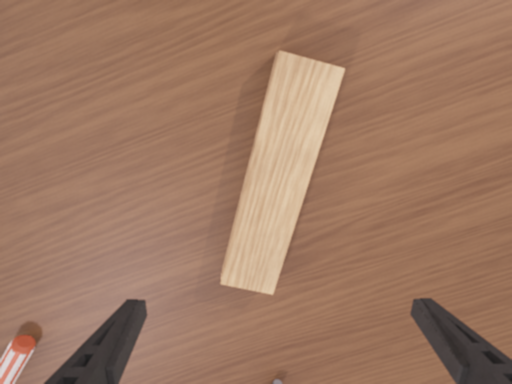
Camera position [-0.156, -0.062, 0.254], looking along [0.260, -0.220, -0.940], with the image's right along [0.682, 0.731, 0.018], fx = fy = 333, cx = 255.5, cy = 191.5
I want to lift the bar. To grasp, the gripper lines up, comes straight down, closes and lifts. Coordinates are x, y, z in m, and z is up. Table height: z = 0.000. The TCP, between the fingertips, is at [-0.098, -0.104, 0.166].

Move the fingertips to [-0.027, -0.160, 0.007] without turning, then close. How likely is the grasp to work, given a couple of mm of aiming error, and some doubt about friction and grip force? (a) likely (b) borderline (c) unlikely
b
